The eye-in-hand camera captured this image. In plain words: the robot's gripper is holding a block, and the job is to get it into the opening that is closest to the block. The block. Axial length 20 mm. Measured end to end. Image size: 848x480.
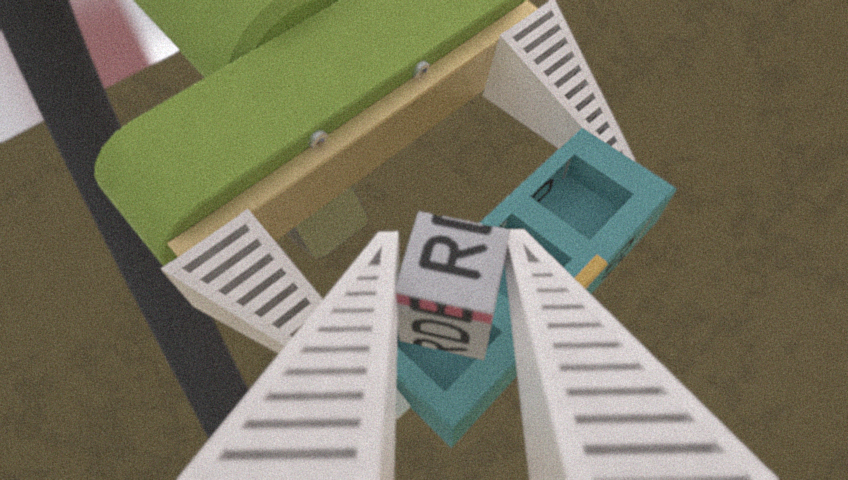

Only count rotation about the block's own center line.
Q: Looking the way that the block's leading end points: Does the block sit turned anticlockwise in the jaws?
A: no
